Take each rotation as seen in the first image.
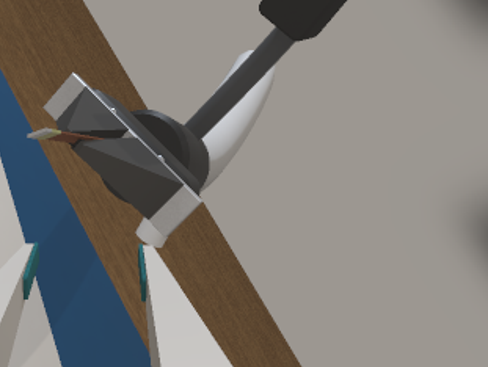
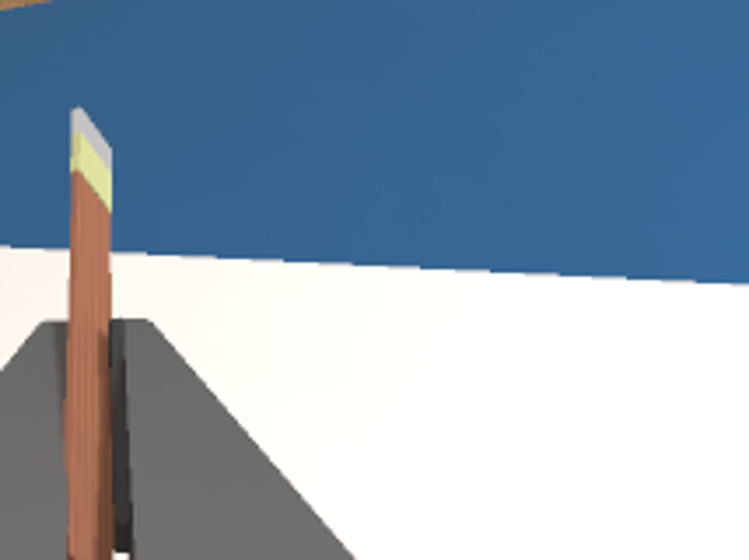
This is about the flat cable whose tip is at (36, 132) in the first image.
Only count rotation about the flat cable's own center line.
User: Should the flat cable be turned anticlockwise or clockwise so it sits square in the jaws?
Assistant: anticlockwise
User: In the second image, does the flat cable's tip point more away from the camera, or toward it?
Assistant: away
